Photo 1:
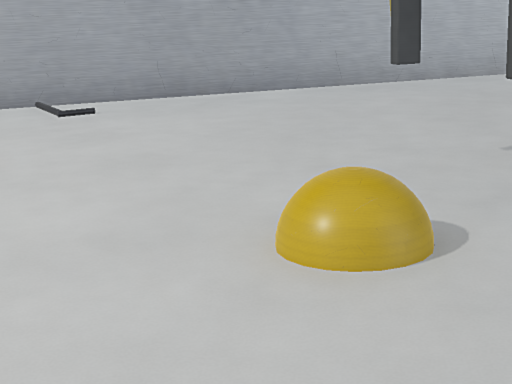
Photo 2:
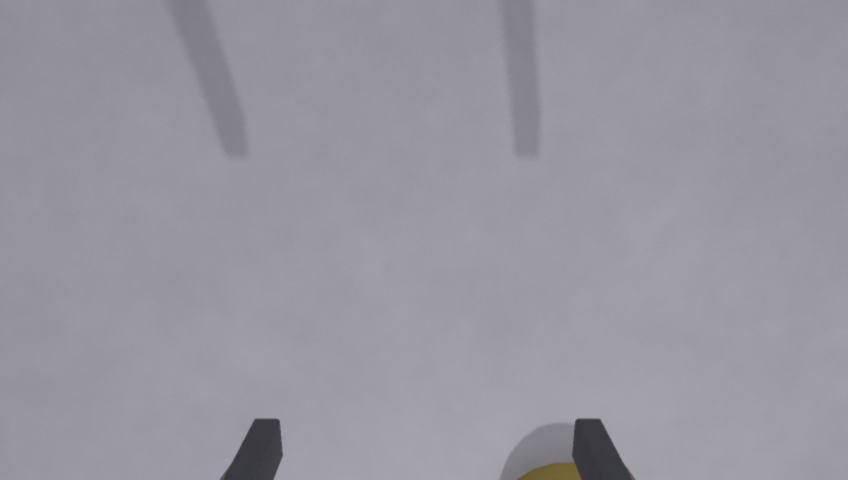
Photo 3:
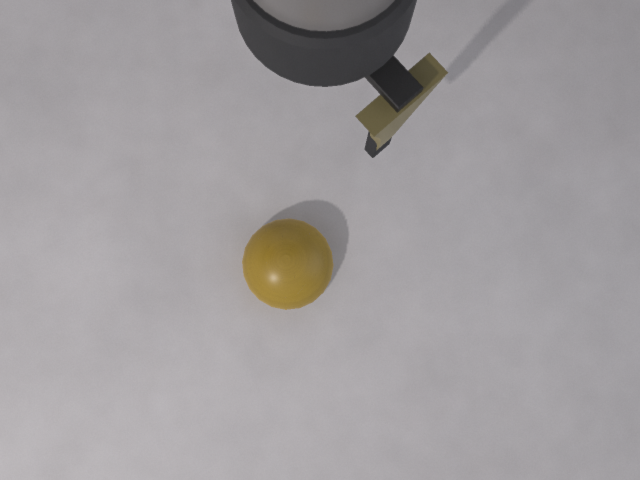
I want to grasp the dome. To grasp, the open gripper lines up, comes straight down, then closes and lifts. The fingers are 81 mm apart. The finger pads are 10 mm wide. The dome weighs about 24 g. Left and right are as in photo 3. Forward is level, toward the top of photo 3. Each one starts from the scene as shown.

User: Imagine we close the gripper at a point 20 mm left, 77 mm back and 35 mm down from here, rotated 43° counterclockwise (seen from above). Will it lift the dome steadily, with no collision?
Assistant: No.

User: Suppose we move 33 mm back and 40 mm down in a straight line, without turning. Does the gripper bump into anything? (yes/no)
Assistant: no

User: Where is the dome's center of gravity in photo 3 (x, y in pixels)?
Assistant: [287, 262]

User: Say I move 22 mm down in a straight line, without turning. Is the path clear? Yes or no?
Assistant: Yes
